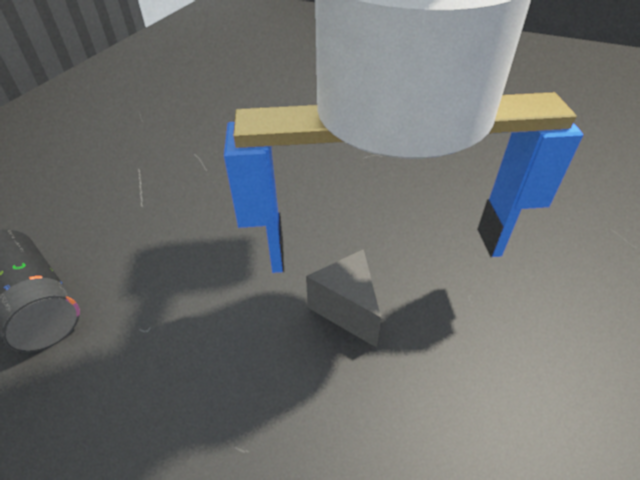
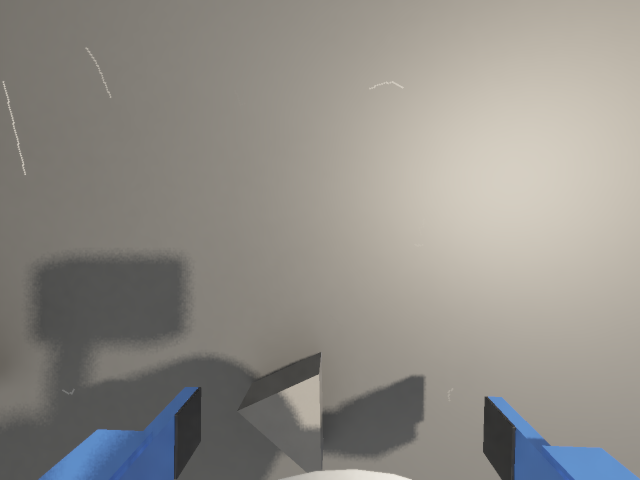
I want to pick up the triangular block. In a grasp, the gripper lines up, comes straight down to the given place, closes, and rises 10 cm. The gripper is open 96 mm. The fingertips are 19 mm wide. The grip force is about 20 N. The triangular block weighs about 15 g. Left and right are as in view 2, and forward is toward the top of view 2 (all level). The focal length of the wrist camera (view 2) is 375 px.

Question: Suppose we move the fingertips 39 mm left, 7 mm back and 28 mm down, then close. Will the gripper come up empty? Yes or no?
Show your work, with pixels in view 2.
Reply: Open fingertips: (133, 396) and (360, 403)
Their height above the table: 8 mm
Way in: clear.
The fingers overlap it by 18 mm from their tips.
Width at the pads: 30 mm
Once gripped, the pads press on it head-on.
Weight: about 15 g
Center of mass: (295, 407), 4 mm horizontally from the middle of where it's gripped
The pads can hold that.
Answer: No

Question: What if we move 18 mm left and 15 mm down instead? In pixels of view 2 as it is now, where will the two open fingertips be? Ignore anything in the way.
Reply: (169, 394) and (420, 403)

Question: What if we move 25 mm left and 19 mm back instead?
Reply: (131, 467) and (409, 478)

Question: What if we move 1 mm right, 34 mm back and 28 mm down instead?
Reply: (228, 462) and (459, 471)

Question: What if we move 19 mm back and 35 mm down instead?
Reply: (229, 417) and (450, 425)

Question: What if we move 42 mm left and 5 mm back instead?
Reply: (83, 425) and (358, 435)

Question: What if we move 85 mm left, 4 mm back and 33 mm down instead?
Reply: (35, 383) and (252, 390)
